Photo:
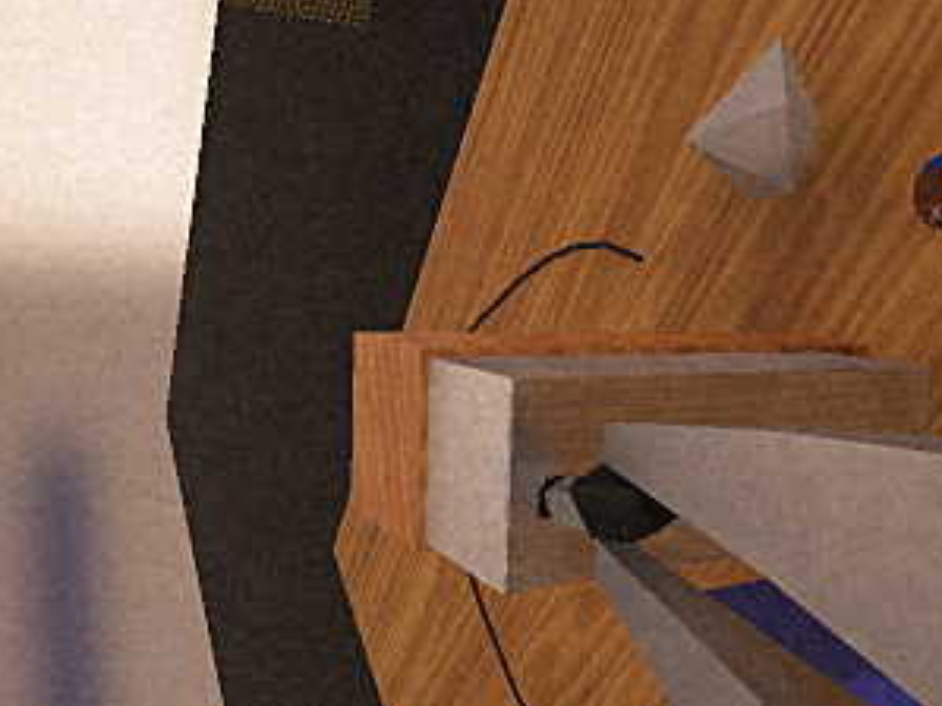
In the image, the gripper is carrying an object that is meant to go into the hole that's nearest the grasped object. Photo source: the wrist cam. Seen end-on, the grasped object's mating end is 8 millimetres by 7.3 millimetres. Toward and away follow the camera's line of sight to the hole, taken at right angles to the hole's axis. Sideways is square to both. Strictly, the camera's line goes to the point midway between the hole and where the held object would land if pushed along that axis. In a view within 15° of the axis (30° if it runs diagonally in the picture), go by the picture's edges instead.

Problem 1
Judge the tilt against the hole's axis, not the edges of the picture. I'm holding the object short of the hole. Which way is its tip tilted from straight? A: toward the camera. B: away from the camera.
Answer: B

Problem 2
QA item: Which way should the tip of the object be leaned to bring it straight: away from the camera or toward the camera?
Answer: The tip should be leaned 6° toward the camera.

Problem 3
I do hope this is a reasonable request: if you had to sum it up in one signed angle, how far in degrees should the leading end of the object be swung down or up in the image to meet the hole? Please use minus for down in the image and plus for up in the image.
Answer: +12°

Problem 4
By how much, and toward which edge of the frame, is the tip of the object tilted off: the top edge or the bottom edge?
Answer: 12° toward the bottom edge

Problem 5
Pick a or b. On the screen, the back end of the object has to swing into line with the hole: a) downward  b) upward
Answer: a

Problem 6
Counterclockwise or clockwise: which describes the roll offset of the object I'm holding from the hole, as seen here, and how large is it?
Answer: Counterclockwise, 26°.
